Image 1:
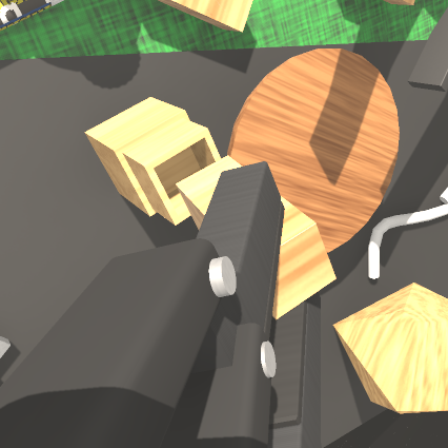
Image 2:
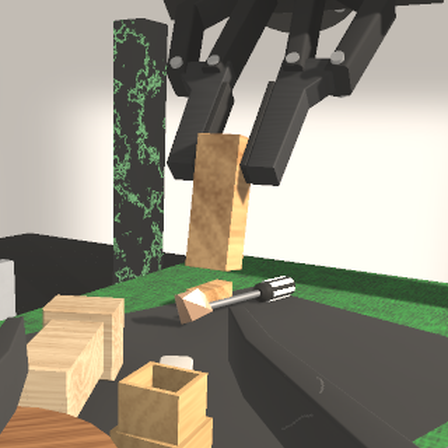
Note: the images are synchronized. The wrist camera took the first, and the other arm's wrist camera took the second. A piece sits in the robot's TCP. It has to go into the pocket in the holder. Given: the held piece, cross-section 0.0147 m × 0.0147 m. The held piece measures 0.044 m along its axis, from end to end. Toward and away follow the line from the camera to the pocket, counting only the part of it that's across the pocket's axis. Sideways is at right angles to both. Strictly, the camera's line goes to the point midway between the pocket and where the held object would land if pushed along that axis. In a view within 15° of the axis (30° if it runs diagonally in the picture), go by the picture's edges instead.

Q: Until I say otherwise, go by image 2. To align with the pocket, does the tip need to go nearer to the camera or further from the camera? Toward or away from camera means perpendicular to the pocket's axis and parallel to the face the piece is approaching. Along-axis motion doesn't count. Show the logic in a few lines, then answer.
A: Image 2: tip at [213, 267], pocket at [163, 377]
Image 1: tip at [213, 192], pocket at [191, 176]
Let g be the gap along the axis, d the offset away from image 2's camera, and s the offset to the right in image 2
s ≈ 16.1 mm
In image 2 it looks 37.6 mm out along the axis: 0.93 g + 0.38 d - 0.01 s = 37.6
In image 1 it looks 0.8 mm across the axis (down is positive): 0.99 d - 0.1 s = 0.8
Solving: g = 39.6 mm, d = 2.4 mm
Final answer: nearer

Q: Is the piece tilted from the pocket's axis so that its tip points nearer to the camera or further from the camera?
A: nearer

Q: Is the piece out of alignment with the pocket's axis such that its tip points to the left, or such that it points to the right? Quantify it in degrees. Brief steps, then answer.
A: Tip at [213, 267]
30 mm back along its center line: [222, 178]
If it were straight, that would be at [217, 178]
The difference has a component of 5.9 px to the right
At about 3.01 px/mm, that's 5.9 / 3.01 = 2.0 mm
Its tail end leans asin(2.0 / 30) = 4° that way, so its tip points to the left
Final answer: 4 degrees left

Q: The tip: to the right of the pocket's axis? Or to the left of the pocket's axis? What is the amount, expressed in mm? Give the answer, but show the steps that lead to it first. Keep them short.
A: Tip at [213, 267], pocket at [163, 377]
Gap along the axis ≈ 39.9 mm
Pushed straight in, it lands at [209, 376]
Its miss has a component of 45.3 px to the right
Scale that way ≈ 2.82 px/mm
Offset = 45.3 / 2.82 = 16.1 mm
Final answer: 16.1 mm right
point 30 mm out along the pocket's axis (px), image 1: [239, 204]
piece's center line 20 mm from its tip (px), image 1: [245, 223]
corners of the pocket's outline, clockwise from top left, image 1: [153, 168], [204, 137], [225, 184], [178, 216]
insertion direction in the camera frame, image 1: [-0.64, -0.24, 0.73]
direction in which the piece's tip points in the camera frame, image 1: [-0.53, -0.31, 0.79]
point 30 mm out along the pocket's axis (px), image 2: [165, 295]
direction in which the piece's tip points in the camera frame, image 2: [-0.09, 0.99, 0.12]
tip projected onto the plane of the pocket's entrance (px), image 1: [149, 156]
